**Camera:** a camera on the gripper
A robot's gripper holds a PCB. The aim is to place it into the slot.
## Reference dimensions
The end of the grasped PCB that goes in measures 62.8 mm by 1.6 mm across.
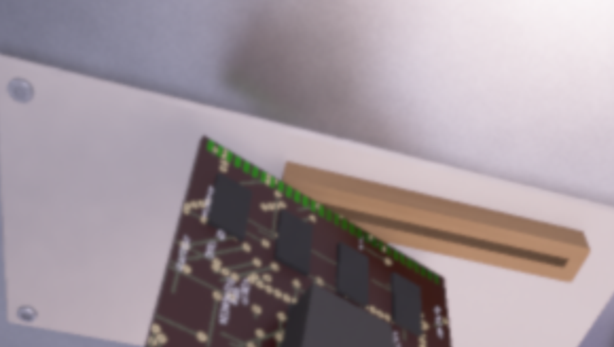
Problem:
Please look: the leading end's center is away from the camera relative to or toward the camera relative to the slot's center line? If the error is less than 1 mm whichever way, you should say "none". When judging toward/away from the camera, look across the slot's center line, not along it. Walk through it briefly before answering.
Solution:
Leading end at (332, 213), slot at (437, 234)
Gap along the axis ≈ 2.2 mm
Pushed straight in, it lands at (332, 207)
Its miss has a component of 34.2 px toward the camera
Scale that way ≈ 3.75 px/mm
Offset = 34.2 / 3.75 = 9.1 mm
Answer: toward
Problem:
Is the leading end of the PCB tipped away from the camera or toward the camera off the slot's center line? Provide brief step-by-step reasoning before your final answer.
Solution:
If it were straight, the PCB would be seen about 35° from end-on
It's seen about 38° from end-on
Its rear end leans 38 - 35 = 3° away from the camera, so its leading end points toward the camera
Answer: toward
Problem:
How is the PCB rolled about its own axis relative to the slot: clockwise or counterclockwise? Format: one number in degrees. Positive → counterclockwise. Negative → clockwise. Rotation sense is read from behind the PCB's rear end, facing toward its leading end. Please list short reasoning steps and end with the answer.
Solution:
Across its leading end, its midline runs from (206, 139) to (439, 276)
Matched to the slot, that would run from (189, 181) to (465, 243)
So it's rolled about 21° clockwise
Answer: -21
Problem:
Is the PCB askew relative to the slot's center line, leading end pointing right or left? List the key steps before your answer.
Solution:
Leading end at (332, 213)
20 mm back along its center line: (329, 278)
If it were straight, that would be at (331, 273)
The difference has a component of 2.7 px left
At about 5.12 px/mm, that's 2.7 / 5.12 = 0.5 mm
Its rear end leans asin(0.5 / 20) = 1° that way, so its leading end points right
Answer: right
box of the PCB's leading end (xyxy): [204, 136, 441, 278]
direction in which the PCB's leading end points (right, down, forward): [0.00, -0.73, 0.68]
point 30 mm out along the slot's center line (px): (451, 326)
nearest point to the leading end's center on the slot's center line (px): (437, 240)
